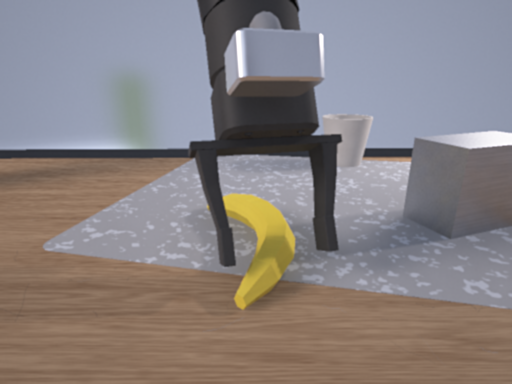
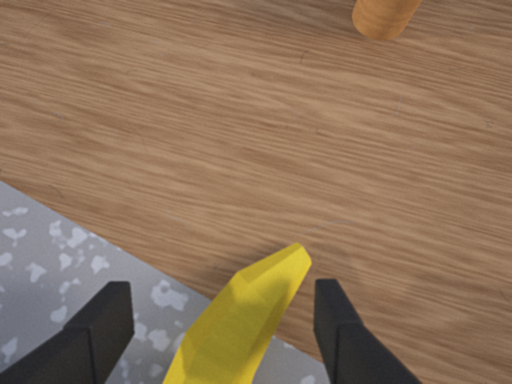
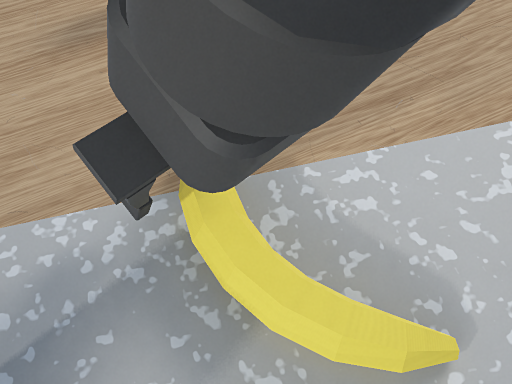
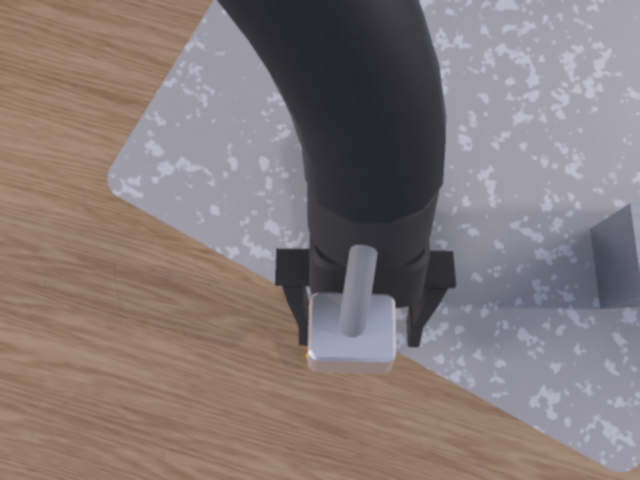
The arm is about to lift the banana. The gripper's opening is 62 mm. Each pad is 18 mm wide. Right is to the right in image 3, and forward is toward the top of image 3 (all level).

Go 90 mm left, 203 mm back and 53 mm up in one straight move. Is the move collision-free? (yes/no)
no
